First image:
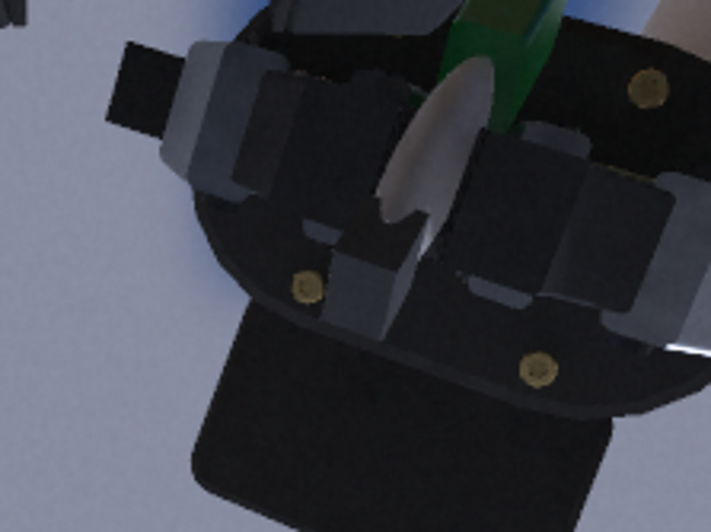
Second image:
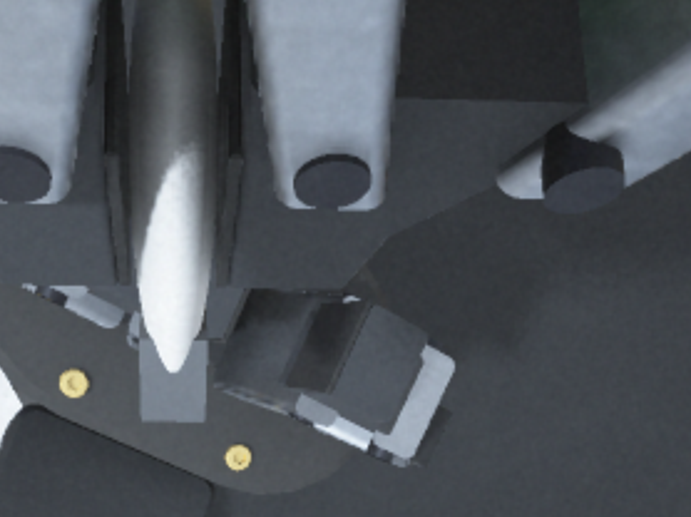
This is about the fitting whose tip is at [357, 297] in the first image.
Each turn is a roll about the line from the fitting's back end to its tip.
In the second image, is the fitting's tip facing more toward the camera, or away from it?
Away
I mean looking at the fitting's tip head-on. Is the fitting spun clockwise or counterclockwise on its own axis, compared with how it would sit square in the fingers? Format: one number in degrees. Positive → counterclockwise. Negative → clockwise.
0
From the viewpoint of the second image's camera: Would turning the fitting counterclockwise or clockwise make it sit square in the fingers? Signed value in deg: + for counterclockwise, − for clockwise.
0
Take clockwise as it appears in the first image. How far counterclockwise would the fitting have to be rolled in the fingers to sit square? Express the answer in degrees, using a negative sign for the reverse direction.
0
